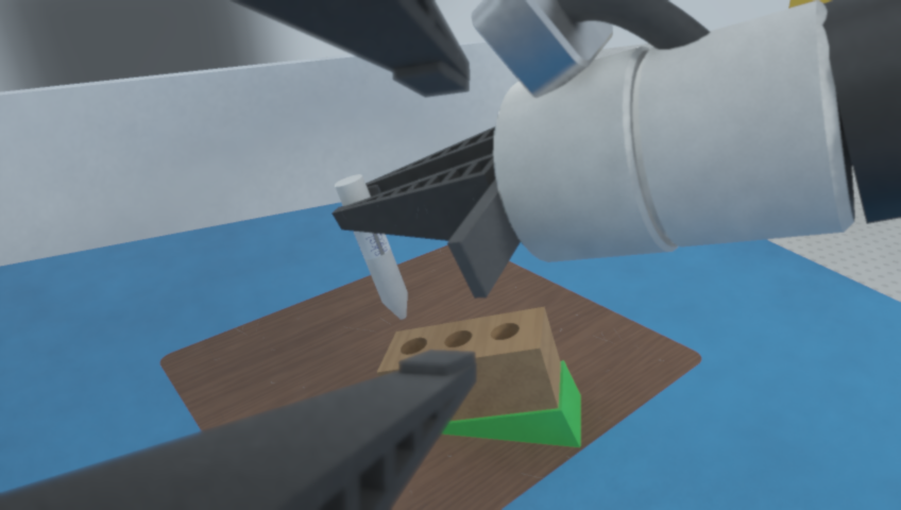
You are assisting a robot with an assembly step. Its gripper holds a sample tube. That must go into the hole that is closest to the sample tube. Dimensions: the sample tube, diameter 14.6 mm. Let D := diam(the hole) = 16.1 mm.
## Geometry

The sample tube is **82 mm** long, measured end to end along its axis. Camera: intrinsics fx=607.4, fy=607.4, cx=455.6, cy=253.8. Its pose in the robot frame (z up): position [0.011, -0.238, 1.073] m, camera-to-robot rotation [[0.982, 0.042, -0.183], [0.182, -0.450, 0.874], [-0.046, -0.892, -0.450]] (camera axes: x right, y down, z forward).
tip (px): [403, 317]
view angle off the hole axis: 61°
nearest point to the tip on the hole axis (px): [402, 318]
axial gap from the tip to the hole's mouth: 18.8 mm
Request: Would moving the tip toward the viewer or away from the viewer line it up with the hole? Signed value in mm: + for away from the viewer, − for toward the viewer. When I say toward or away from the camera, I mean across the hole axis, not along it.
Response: -0.5
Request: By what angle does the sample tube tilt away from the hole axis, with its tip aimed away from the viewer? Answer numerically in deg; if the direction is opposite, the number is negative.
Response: 0
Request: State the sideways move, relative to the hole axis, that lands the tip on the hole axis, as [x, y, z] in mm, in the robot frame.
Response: [0.0, -0.6, 0.0]
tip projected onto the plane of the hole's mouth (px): [414, 345]
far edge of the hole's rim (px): [411, 339]
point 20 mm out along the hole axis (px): [401, 316]
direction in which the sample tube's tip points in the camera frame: [0.30, 0.87, 0.39]
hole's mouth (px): [413, 345]
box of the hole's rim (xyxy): [400, 337, 427, 354]
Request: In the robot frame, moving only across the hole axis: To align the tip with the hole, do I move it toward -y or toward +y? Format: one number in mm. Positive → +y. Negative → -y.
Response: -0.6
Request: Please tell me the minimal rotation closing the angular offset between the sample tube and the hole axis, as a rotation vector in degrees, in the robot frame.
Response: [0, 0, 0]
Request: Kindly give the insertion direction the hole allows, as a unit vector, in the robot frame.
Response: [0.26, 0.00, -0.97]
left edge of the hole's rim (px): [400, 351]
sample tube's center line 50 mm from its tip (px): [370, 237]
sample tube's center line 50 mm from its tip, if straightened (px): [370, 237]
